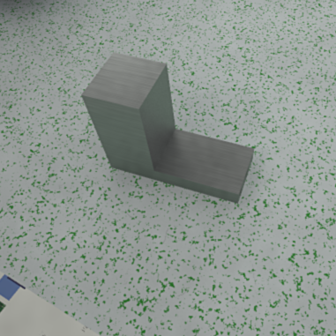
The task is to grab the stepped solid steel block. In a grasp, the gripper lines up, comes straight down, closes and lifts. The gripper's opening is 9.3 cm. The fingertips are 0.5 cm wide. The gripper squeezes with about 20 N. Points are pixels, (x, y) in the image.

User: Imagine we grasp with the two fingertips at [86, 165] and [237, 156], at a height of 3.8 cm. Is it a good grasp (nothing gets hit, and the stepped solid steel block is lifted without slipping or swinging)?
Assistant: No.
